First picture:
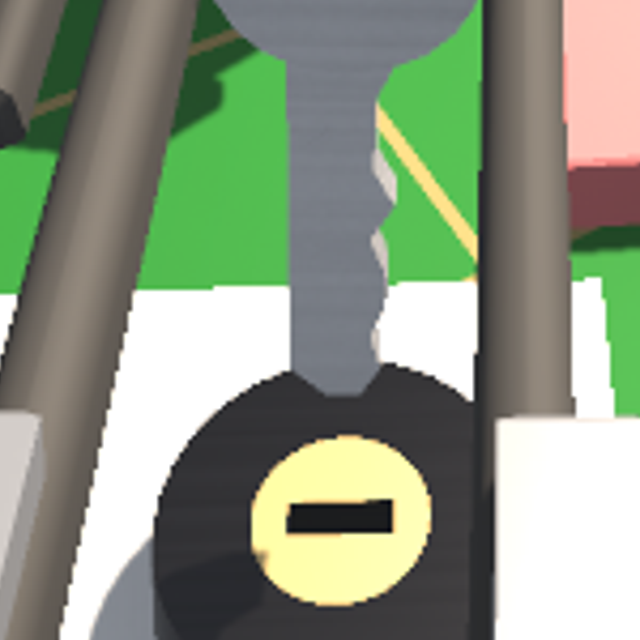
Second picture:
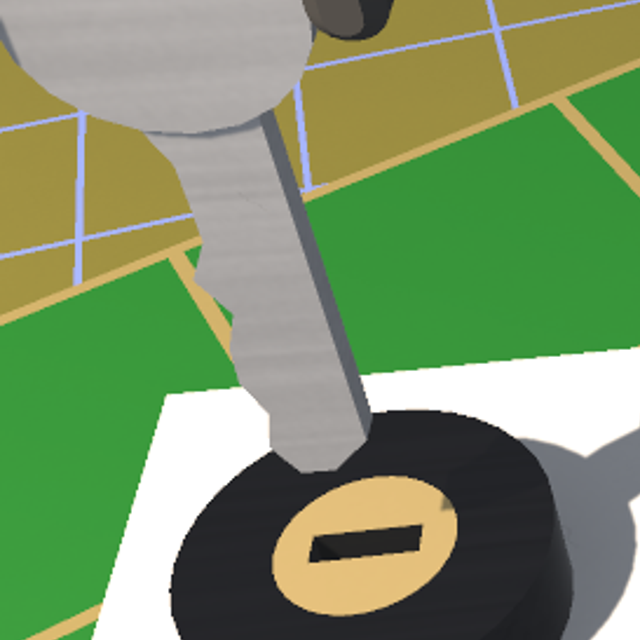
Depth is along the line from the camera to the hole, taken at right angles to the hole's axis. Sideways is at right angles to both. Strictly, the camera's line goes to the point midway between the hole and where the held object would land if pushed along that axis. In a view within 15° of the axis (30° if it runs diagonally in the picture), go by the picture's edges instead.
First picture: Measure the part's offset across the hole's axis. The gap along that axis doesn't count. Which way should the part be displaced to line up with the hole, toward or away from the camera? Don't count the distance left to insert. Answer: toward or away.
toward

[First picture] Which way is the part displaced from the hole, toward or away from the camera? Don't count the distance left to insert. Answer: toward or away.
away

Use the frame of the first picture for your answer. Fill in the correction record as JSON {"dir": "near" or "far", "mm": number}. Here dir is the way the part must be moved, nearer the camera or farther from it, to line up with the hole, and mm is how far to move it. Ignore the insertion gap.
{"dir": "near", "mm": 2.4}
